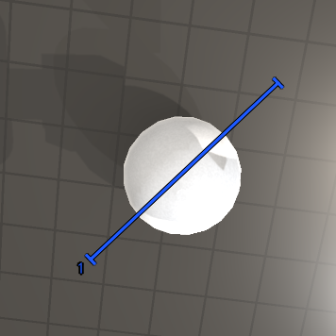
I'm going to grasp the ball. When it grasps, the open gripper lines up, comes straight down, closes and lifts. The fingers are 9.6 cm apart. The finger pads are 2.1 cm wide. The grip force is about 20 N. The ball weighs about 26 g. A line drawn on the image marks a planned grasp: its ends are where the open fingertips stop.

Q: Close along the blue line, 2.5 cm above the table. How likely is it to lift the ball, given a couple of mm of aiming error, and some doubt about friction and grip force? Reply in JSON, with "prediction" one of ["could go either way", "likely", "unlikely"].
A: {"prediction": "likely"}
